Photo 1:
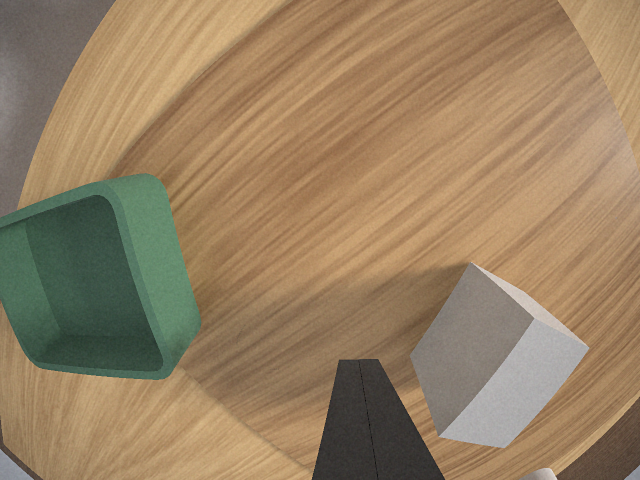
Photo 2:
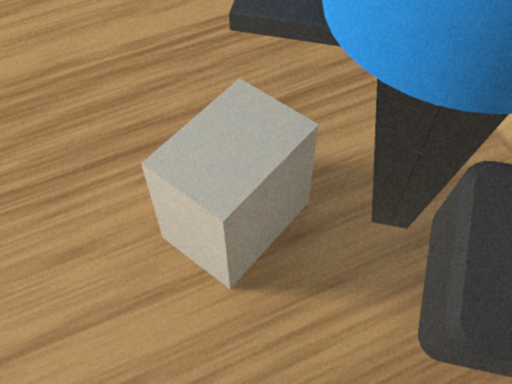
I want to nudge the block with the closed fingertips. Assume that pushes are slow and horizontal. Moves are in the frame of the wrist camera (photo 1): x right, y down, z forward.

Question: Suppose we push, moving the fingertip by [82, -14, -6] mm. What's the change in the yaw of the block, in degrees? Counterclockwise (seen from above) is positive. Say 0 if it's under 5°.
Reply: -37

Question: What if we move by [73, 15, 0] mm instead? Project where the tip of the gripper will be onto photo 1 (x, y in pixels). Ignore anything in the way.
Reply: [530, 379]

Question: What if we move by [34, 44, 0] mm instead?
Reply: [437, 454]
